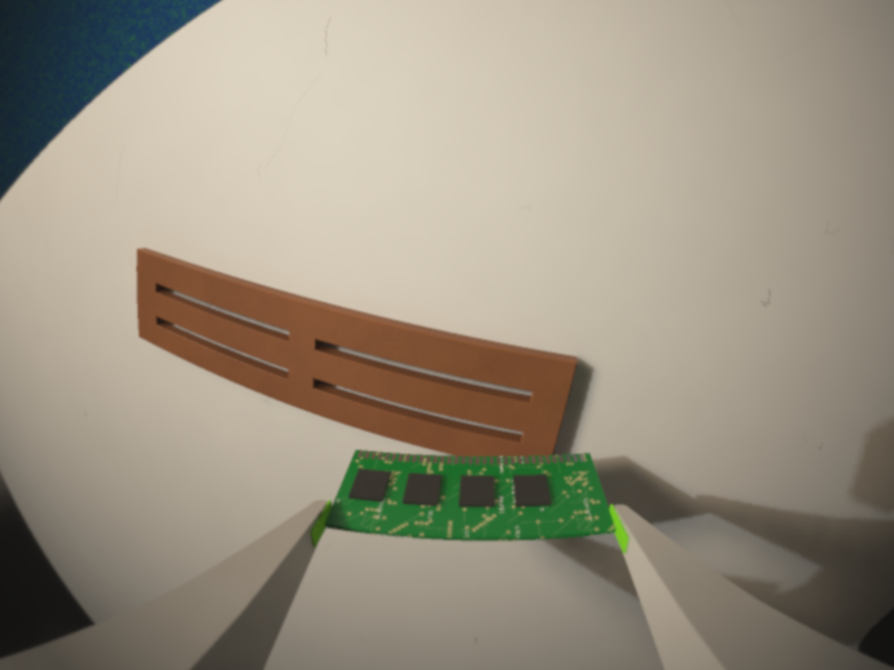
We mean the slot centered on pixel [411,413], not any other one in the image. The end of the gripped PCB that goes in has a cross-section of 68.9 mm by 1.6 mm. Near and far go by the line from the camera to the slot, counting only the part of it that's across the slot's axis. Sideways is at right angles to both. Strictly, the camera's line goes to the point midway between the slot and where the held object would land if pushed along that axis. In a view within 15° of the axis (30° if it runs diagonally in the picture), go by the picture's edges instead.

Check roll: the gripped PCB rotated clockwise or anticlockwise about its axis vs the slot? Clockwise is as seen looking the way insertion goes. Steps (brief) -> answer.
Across its leading end, its midline runs from (360, 451) to (585, 454)
Matched to the slot, that would run from (359, 438) to (582, 467)
So it's rolled about 8° anticlockwise
Answer: Anticlockwise
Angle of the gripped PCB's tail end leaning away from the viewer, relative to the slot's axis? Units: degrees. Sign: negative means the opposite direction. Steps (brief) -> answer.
Leading end at (472, 457)
30 mm back along its center line: (469, 533)
If it were straight, that would be at (449, 524)
The difference has a component of 1.9 px away from the viewer
At about 2.95 px/mm, that's 1.9 / 2.95 = 0.6 mm
Its tail end leans asin(0.6 / 30) = 1° that way, so its leading end points toward the viewer
Answer: 1
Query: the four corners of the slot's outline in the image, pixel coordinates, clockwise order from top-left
(313, 378), (523, 432), (520, 443), (313, 388)
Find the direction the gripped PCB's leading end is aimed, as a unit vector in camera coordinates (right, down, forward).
[0.02, -0.16, 0.99]
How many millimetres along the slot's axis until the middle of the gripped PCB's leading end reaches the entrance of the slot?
12.3 mm
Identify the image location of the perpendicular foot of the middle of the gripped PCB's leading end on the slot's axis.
(399, 431)
